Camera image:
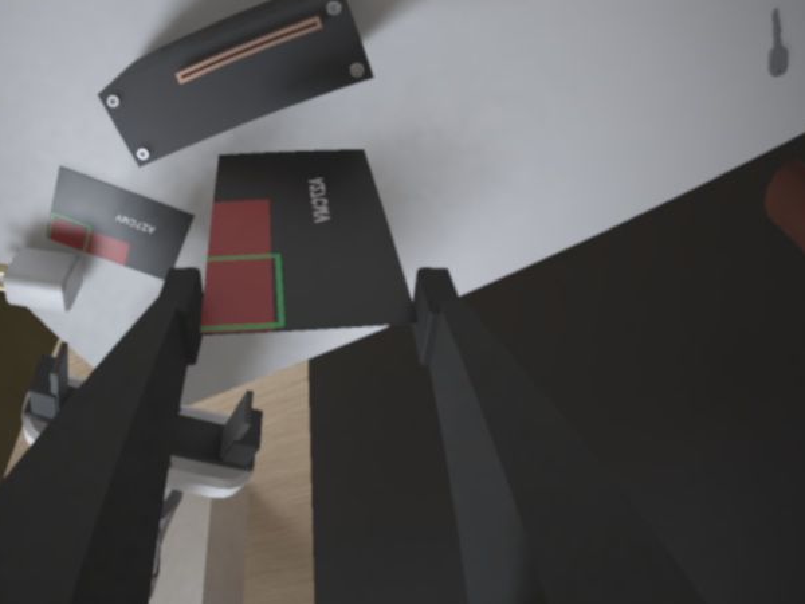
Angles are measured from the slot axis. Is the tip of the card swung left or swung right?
It's swung left.

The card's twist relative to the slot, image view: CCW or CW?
CW

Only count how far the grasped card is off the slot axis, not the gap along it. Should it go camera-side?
Yes.

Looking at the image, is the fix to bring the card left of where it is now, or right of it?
The fix is to bring it left.

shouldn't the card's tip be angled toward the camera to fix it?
no

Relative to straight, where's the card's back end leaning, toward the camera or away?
It's leaning away from the camera.

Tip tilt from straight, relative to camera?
5.3° toward the camera.
